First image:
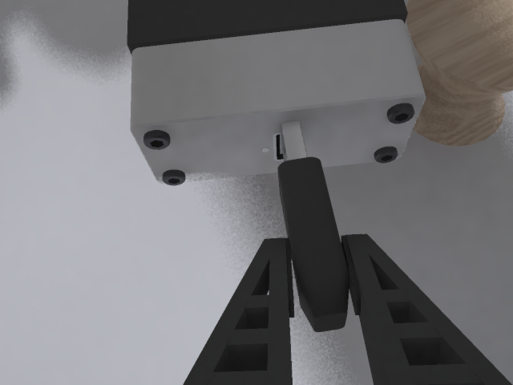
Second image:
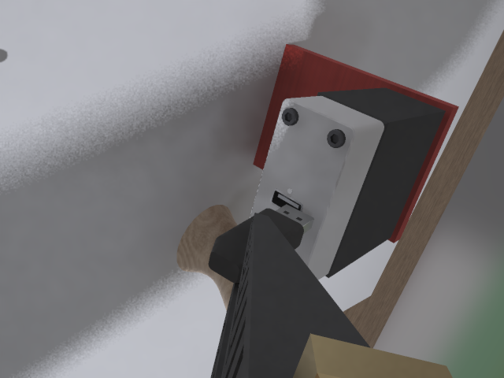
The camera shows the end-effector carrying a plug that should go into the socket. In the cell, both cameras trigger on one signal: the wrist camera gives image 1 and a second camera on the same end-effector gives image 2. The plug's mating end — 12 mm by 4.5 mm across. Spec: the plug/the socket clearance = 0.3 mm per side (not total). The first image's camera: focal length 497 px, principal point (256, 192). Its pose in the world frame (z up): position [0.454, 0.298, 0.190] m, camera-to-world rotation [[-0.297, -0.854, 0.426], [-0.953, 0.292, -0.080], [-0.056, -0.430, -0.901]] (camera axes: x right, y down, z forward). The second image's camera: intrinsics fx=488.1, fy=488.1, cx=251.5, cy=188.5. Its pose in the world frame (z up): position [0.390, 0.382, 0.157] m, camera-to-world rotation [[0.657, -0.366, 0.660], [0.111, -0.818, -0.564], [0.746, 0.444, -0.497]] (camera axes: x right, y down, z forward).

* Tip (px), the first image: (290, 137)
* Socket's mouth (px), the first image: (286, 146)
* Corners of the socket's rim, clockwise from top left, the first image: (275, 134), (296, 132), (295, 157), (276, 159)
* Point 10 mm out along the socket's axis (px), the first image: (290, 181)
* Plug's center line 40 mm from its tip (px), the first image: (323, 292)
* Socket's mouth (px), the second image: (286, 203)
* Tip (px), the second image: (298, 216)
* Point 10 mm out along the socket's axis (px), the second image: (270, 209)
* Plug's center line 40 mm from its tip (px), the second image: (235, 258)
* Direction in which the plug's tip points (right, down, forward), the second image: [0.54, -0.27, 0.79]
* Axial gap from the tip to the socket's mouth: 1.8 mm
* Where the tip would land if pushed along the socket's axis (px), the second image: (301, 214)
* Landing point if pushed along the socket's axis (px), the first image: (289, 130)
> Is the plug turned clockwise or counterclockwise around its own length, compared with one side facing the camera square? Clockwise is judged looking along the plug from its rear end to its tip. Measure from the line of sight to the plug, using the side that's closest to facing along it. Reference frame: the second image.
Counterclockwise
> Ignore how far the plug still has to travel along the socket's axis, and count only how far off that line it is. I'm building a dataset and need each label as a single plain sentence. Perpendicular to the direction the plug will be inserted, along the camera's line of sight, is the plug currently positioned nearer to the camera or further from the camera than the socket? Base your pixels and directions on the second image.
It is positioned nearer to the camera.
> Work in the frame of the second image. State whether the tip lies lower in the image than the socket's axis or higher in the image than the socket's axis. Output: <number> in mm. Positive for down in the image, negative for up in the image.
5.9
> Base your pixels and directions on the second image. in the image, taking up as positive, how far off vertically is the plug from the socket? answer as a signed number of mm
-5.9 mm
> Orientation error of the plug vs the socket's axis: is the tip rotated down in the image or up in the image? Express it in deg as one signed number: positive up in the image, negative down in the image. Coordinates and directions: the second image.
6
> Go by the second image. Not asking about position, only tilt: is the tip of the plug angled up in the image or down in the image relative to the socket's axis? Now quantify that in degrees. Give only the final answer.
Up, 6°
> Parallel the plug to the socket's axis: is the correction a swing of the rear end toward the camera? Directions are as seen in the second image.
No
